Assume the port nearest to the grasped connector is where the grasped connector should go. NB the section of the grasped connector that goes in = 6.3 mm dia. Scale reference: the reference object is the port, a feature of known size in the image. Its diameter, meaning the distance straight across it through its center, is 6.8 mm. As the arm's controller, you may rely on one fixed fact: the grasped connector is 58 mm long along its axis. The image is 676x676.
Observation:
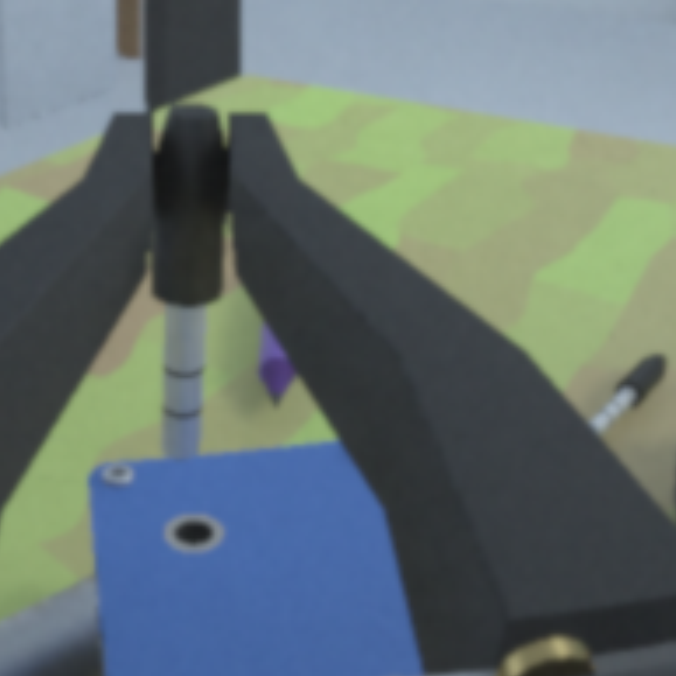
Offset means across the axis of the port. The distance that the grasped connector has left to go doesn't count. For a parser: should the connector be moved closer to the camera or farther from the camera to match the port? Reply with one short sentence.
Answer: It should be moved closer to the camera.

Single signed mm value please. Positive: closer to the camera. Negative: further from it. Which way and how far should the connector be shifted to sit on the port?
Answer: 3.0

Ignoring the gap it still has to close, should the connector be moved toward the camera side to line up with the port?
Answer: Yes

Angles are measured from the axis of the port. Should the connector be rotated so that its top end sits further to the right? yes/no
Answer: no

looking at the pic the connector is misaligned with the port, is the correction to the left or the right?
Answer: to the right

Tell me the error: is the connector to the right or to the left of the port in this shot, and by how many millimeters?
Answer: To the left, 2.1 millimeters
